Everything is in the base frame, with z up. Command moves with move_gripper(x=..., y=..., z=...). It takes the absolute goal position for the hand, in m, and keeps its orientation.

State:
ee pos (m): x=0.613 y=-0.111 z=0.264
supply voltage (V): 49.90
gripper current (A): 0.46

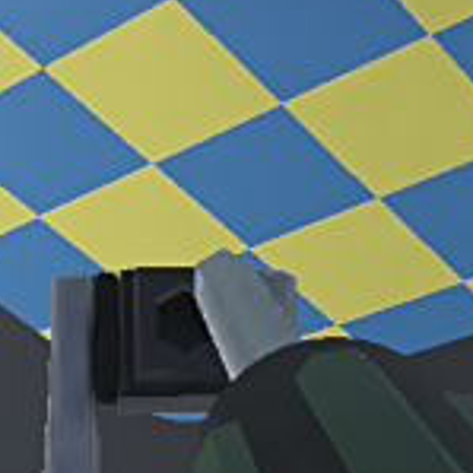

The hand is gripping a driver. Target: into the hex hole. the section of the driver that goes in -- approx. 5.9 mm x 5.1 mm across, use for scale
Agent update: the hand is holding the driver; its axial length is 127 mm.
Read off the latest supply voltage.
49.90 V
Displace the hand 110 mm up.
move_gripper(x=0.613, y=-0.111, z=0.374)
